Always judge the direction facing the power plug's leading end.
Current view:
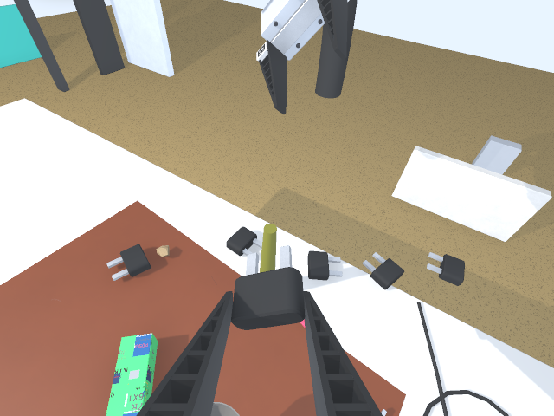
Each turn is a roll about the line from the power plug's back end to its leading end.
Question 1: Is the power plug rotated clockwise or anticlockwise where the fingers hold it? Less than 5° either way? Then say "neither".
Clockwise
